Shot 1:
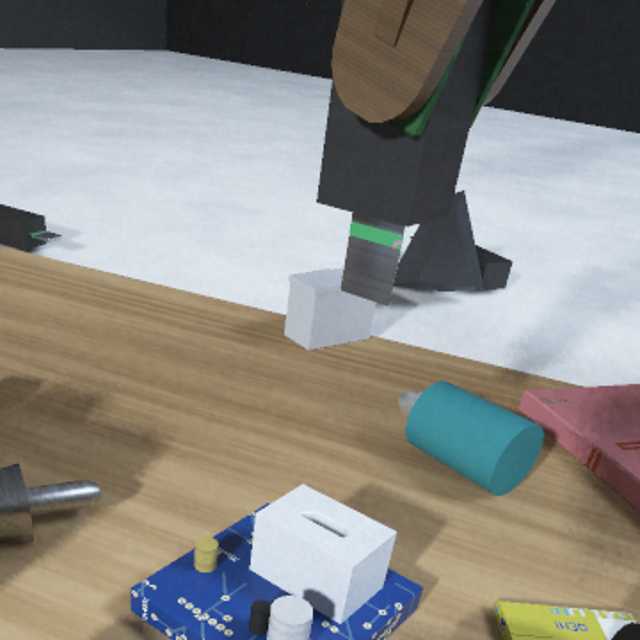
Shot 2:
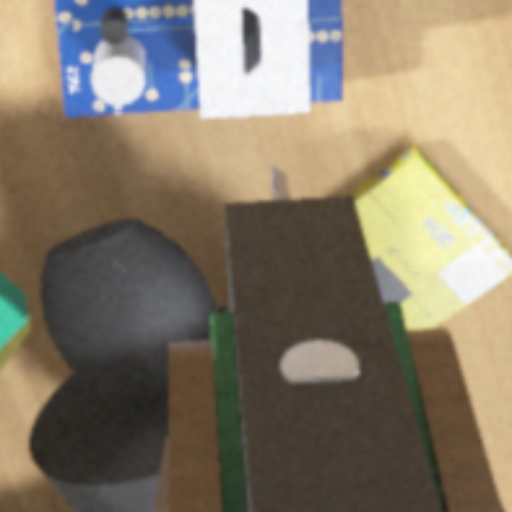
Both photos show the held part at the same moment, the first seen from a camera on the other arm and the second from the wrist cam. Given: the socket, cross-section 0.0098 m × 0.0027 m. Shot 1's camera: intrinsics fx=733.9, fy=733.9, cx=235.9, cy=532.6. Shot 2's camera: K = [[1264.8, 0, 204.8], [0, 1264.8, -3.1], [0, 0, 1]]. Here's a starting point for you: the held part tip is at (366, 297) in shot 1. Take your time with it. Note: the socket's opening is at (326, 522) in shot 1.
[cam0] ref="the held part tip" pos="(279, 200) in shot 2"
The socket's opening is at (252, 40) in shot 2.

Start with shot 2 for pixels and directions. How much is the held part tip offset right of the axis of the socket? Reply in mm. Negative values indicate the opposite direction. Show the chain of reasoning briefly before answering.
Tip at (279, 200), socket at (252, 40)
Gap along the axis ≈ 41.7 mm
Pushed straight in, it lands at (252, 40)
Its miss has a component of 0.0 px right
Scale that way ≈ 7.6 px/mm
Offset = 0.0 / 7.6 = 0.0 mm
Answer: 0.0
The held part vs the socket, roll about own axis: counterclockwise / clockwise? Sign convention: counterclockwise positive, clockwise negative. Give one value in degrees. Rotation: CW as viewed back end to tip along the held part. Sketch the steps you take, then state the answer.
Across its tip, its midline runs from (271, 200) to (287, 199)
Matched to the socket, that would run from (271, 200) to (287, 199)
So it's rolled about 0°
Answer: 0
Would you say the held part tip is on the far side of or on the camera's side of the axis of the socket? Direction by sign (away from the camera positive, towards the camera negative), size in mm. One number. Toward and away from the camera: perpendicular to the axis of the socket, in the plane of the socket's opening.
0.0
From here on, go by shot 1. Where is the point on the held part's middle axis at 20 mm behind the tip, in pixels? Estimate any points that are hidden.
(393, 148)
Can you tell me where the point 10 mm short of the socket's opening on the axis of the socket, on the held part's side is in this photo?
(334, 476)
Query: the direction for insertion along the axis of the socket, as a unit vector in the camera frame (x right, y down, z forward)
[-0.07, 0.80, 0.60]
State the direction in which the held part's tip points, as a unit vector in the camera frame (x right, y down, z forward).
[-0.07, 0.80, 0.60]
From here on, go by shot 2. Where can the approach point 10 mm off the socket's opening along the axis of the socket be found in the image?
(257, 71)
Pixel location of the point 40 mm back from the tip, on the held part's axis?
(327, 482)
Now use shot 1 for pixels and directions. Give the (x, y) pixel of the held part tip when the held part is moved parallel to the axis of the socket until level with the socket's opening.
(326, 522)
